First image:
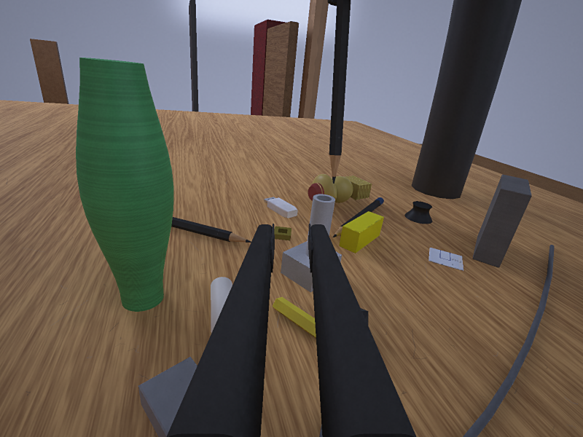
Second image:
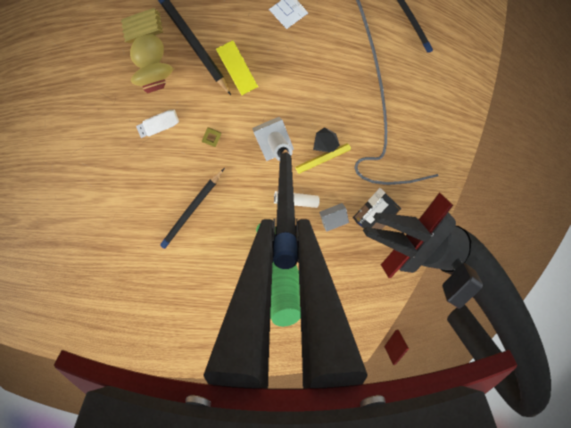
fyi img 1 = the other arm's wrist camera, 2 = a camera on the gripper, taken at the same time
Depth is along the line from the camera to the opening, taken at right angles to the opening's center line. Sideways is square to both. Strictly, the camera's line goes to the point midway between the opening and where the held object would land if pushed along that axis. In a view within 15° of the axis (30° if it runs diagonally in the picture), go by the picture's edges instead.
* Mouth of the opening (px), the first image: (324, 198)
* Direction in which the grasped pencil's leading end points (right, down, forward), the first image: [-0.02, 0.96, 0.27]
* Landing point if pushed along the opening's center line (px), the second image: (283, 146)
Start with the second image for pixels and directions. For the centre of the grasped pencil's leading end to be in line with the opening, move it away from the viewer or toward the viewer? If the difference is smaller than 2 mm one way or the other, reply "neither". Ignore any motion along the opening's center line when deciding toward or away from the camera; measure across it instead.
Away
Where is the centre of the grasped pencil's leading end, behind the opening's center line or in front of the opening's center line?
In front
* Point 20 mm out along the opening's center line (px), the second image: (287, 160)
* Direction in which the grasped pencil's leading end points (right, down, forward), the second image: [0.00, -0.52, 0.86]
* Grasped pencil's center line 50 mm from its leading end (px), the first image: (337, 107)
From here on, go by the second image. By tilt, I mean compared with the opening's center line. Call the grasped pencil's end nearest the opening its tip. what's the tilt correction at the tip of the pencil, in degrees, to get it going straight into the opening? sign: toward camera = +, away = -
+5.3°
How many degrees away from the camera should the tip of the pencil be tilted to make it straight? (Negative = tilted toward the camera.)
-5.3°
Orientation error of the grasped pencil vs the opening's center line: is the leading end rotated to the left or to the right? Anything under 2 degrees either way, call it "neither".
Right
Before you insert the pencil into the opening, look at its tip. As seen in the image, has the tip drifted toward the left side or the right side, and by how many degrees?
The right side, 9.2 degrees
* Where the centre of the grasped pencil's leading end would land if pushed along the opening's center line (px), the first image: (331, 197)
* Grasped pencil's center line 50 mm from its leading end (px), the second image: (285, 173)
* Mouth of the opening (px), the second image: (283, 152)
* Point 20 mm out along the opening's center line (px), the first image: (328, 170)
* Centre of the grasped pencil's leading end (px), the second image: (285, 149)
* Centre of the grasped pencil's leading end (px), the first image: (333, 183)
